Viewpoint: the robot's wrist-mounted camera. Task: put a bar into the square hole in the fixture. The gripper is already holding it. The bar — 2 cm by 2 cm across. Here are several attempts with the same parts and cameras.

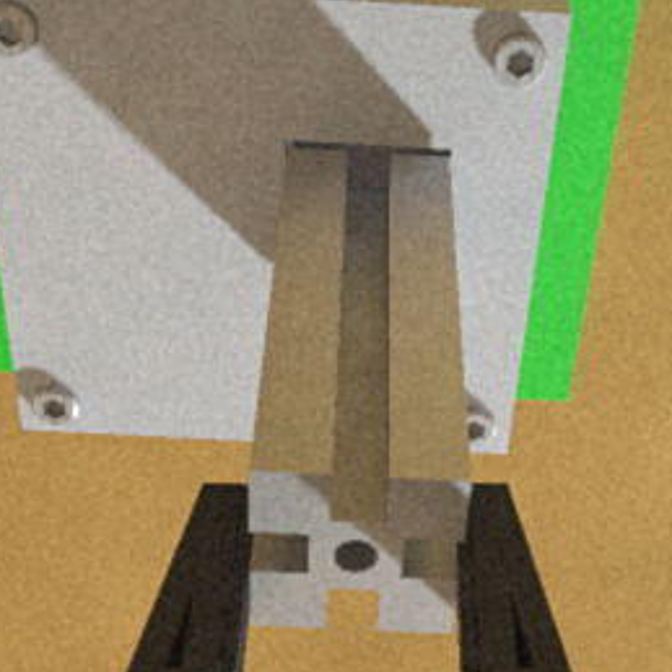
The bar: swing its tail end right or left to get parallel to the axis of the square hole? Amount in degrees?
0°

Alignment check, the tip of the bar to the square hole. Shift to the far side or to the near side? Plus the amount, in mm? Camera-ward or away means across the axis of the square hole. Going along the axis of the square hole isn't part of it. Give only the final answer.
0.0 mm

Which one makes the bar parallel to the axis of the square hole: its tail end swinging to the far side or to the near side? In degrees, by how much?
0°

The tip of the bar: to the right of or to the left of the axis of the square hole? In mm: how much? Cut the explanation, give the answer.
0.0 mm

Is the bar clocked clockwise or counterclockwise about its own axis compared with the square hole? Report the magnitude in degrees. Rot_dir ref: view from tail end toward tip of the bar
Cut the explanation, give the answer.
0°

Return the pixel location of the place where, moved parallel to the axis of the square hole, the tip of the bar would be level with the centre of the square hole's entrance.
[365, 217]

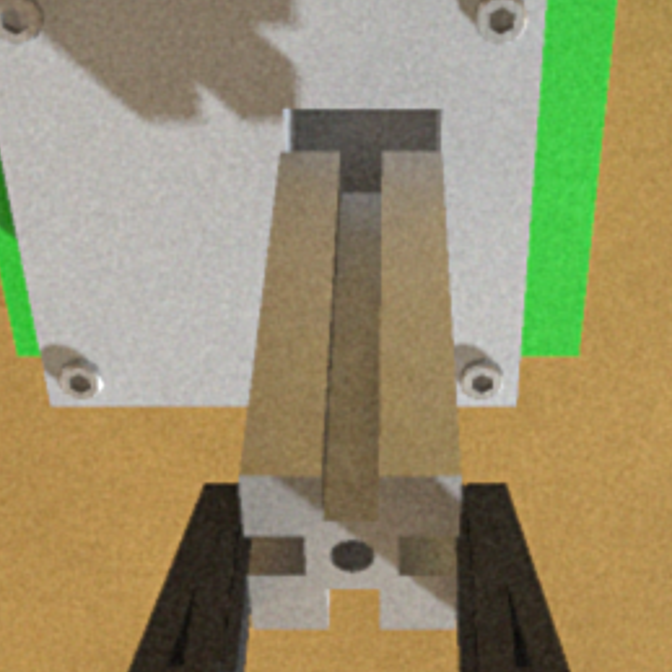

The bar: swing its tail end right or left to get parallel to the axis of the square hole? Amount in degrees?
0°

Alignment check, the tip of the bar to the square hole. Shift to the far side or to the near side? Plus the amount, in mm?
0.0 mm

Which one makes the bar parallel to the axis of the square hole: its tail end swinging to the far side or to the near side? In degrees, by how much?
0°

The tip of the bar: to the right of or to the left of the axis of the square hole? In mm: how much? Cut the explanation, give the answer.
0.0 mm

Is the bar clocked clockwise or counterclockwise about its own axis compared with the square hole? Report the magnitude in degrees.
0°

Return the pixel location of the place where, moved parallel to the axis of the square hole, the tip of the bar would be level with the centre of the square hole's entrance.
[363, 180]

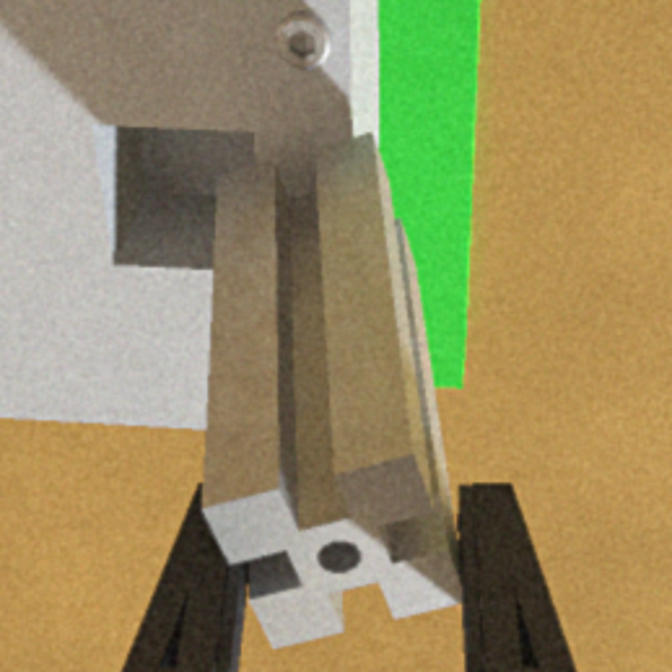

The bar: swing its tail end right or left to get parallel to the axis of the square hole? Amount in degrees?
9° left

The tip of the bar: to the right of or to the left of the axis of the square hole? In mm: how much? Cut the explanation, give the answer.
17.6 mm right

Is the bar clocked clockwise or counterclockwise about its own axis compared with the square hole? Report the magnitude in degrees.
16° counterclockwise

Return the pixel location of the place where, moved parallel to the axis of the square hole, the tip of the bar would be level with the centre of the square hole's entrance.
[322, 209]

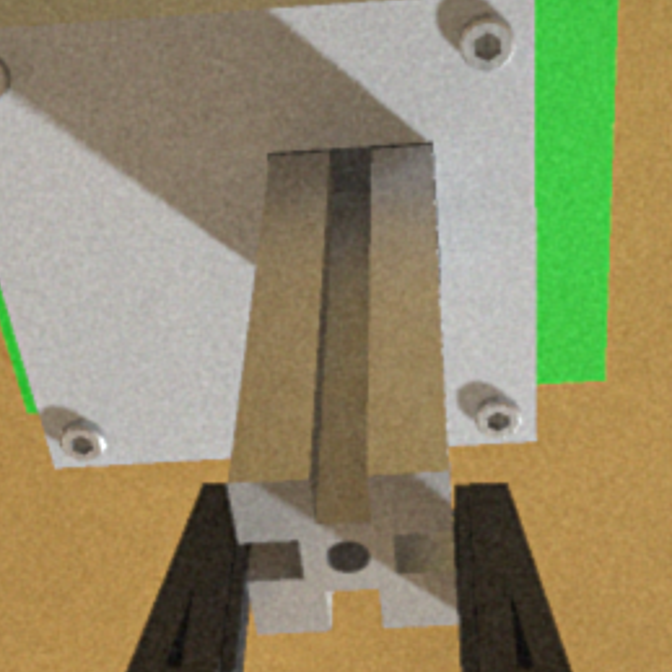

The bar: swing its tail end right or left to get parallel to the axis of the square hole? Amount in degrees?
0°

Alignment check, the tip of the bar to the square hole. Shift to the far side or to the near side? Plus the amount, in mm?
0.0 mm

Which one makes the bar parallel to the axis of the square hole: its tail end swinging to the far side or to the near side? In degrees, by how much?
0°

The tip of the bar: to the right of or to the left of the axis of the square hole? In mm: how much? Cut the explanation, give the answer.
0.1 mm right

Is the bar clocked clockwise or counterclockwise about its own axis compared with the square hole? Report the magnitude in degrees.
0°

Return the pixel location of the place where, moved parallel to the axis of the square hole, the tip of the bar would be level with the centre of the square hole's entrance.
[357, 220]

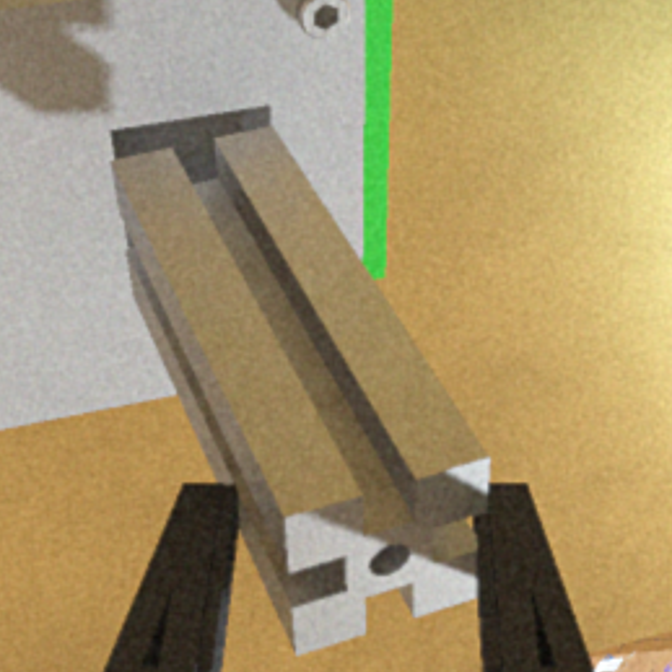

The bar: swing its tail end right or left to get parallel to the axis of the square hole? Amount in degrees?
6° left

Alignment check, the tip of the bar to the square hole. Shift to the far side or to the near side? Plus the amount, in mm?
4.6 mm to the far side

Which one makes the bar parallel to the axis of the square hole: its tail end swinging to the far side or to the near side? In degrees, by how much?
3° to the far side

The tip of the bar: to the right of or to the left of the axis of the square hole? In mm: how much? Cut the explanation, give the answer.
0.9 mm left

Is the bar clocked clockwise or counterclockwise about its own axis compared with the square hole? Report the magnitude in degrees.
0°

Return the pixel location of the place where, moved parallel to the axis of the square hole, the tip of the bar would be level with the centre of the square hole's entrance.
[182, 158]

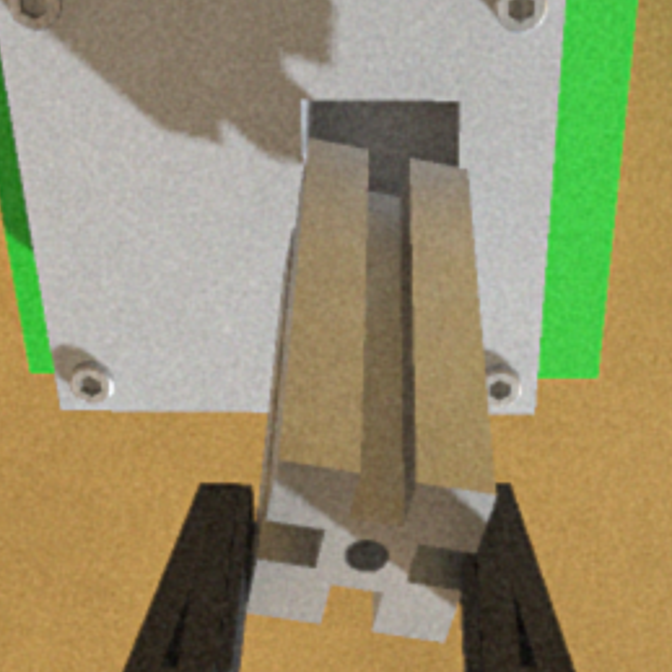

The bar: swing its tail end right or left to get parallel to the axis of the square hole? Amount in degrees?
1° left

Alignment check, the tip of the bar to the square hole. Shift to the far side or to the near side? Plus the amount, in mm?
2.2 mm to the near side

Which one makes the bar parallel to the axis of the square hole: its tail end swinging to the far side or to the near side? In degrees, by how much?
4° to the near side

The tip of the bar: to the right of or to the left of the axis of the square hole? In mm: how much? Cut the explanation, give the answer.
0.7 mm left

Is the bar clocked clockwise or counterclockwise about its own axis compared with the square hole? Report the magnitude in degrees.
12° clockwise

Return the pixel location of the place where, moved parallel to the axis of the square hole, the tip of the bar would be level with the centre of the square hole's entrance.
[374, 190]

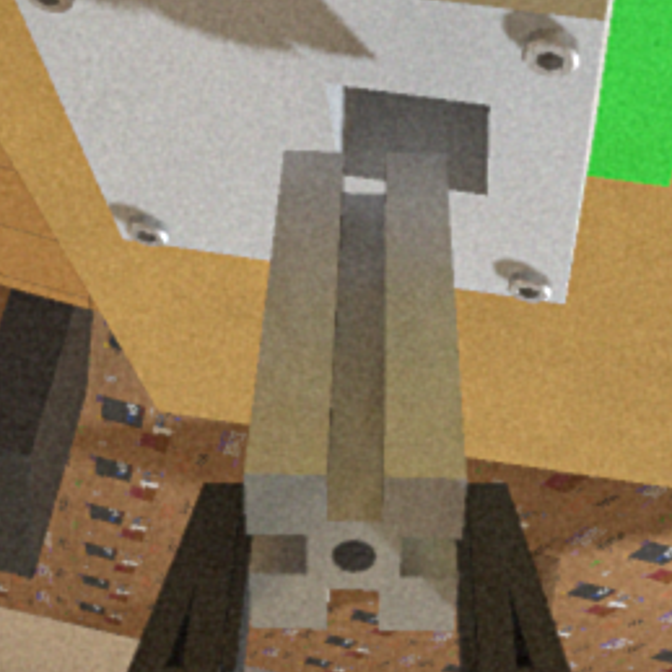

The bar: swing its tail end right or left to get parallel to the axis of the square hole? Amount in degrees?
6° left

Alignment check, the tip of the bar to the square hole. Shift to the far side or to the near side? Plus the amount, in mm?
1.5 mm to the near side

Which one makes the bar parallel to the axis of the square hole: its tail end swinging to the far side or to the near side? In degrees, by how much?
31° to the far side

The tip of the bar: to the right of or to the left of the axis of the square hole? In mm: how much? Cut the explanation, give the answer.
3.6 mm left

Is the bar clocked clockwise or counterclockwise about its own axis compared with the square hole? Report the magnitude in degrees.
2° clockwise

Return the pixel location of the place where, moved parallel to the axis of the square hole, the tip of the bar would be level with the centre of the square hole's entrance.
[382, 141]

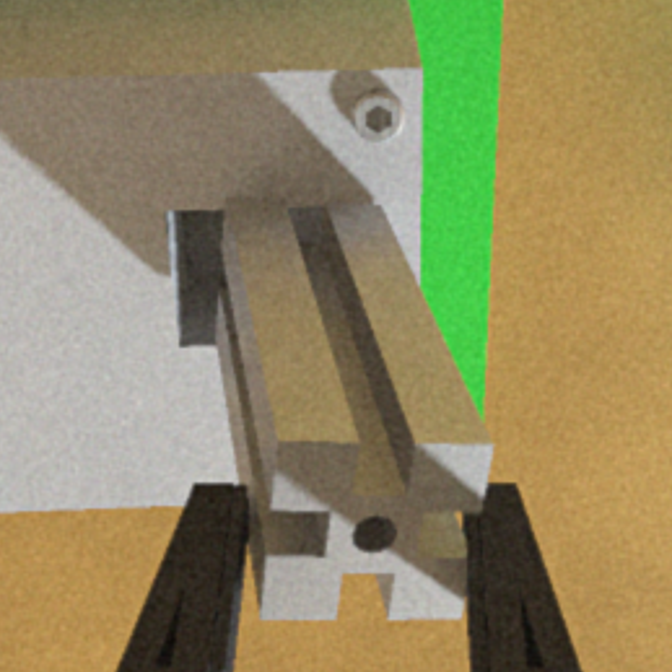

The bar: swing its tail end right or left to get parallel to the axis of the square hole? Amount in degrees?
6° left

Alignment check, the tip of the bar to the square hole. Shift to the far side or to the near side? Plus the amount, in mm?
2.5 mm to the far side

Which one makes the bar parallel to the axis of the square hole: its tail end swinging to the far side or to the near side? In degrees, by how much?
6° to the far side

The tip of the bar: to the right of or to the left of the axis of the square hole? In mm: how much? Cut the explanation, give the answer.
6.2 mm right

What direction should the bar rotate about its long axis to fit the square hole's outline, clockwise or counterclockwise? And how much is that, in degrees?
8° counterclockwise

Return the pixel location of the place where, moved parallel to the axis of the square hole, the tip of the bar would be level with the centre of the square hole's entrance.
[296, 263]
